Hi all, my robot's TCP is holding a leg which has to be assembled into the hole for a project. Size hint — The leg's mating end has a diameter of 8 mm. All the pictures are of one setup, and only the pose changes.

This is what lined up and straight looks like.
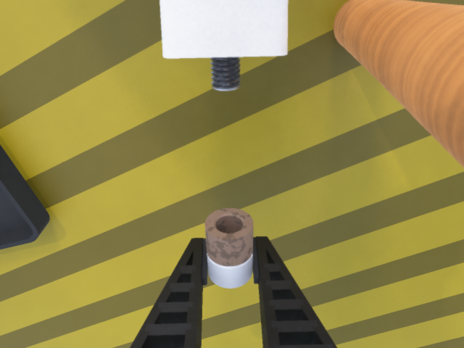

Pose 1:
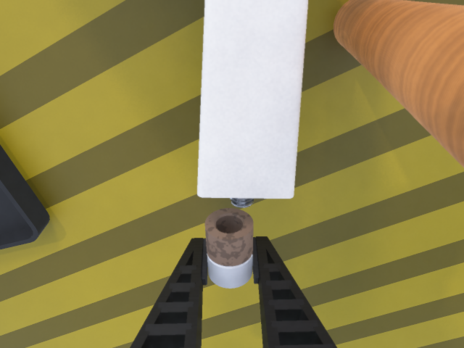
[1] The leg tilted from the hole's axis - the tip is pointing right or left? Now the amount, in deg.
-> 3 degrees left
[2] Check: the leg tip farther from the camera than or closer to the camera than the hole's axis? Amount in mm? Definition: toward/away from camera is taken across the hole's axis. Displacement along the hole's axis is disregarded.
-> 1.7 mm farther
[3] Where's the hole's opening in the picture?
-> (229,222)
